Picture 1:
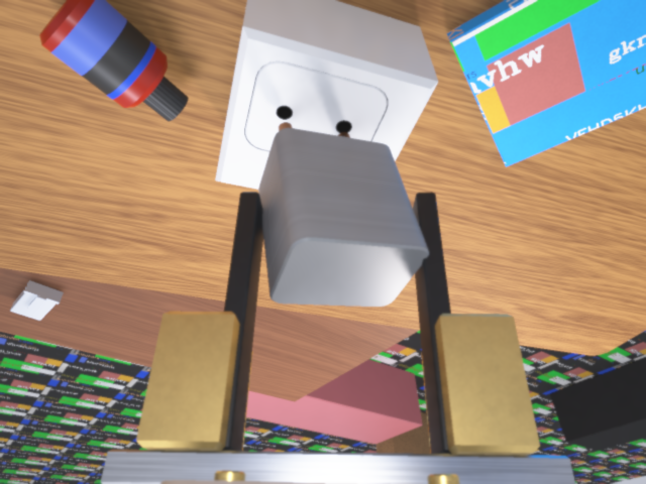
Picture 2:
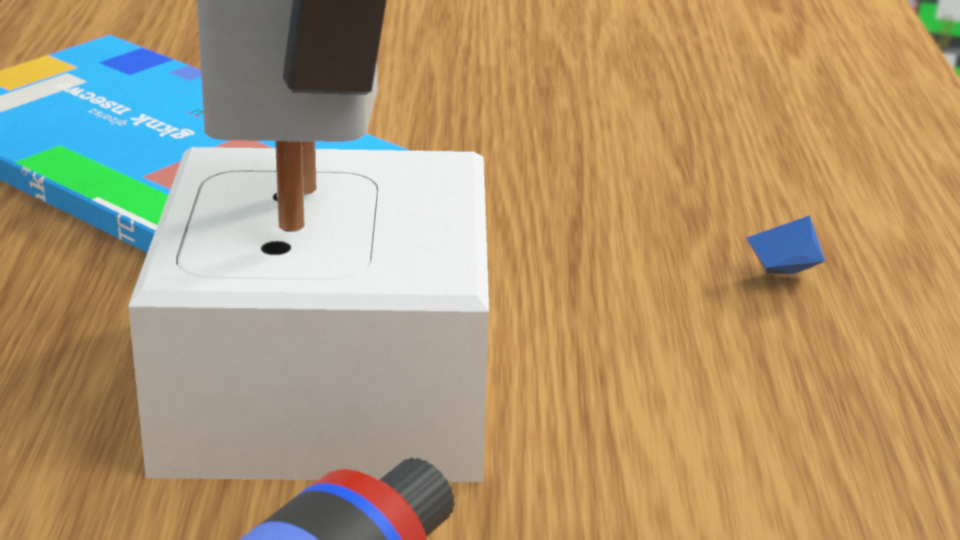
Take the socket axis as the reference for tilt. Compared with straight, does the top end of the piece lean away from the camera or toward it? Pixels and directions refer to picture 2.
away

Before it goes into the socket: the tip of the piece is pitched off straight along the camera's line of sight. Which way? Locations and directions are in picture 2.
Toward the lens

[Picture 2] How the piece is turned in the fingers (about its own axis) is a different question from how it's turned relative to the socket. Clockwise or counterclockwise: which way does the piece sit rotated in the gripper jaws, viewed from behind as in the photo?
Clockwise

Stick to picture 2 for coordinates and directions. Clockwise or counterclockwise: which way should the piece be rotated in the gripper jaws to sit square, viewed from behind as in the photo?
Counterclockwise

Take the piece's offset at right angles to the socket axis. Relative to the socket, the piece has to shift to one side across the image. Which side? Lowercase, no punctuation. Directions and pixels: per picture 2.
left

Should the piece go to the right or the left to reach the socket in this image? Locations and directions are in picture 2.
The left
